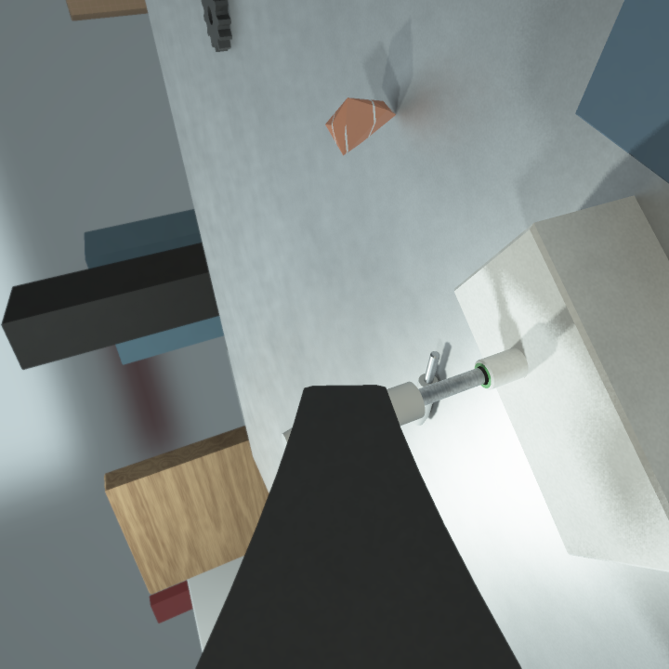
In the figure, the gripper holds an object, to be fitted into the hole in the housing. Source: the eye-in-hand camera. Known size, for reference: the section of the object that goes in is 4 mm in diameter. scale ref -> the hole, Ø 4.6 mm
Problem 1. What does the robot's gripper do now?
It's lined up and straight, so push it straight in.

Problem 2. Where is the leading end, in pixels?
(481, 375)

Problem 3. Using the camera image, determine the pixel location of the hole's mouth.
(482, 375)

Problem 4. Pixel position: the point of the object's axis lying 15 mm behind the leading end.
(426, 395)

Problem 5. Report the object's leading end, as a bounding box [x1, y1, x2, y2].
[478, 369, 485, 381]

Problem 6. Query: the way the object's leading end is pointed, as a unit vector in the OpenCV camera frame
[0.92, -0.28, 0.29]

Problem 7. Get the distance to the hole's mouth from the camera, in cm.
12.9 cm

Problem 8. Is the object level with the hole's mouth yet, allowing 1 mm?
yes

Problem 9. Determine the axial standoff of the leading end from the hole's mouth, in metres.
0.0002

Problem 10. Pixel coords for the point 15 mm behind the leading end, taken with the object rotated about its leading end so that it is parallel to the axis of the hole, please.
(426, 395)

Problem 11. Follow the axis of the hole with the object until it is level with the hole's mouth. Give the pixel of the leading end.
(482, 375)

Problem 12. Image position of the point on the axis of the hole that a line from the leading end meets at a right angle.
(482, 375)
